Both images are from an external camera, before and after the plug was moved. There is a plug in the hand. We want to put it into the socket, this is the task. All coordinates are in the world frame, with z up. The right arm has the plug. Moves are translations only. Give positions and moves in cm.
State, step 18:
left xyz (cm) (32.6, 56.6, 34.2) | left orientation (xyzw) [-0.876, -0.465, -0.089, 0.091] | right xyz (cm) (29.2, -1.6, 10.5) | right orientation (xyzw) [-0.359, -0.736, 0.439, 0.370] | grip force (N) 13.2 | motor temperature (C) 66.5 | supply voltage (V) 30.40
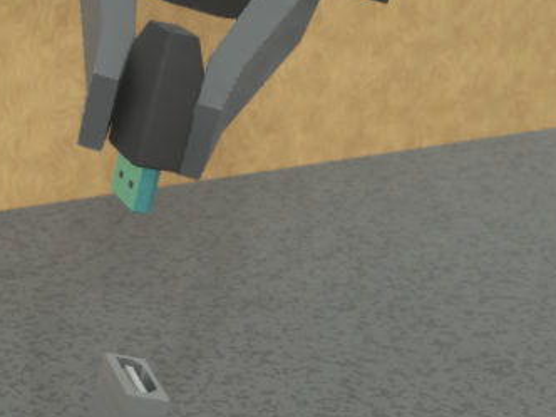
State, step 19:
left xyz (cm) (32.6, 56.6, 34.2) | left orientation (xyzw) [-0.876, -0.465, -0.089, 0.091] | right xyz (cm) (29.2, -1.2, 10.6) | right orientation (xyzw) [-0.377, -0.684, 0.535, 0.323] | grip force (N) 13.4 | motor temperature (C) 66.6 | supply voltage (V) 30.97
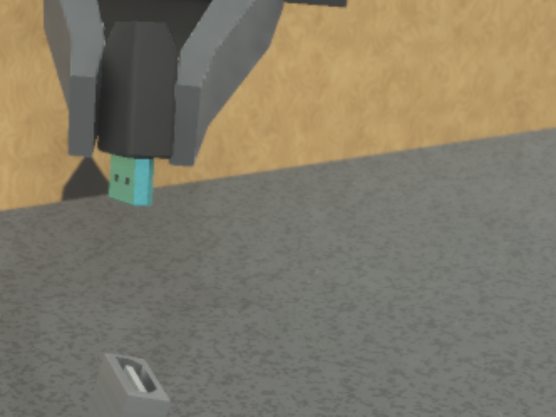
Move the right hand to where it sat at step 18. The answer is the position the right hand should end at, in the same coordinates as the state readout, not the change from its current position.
(29.2, -1.6, 10.5)
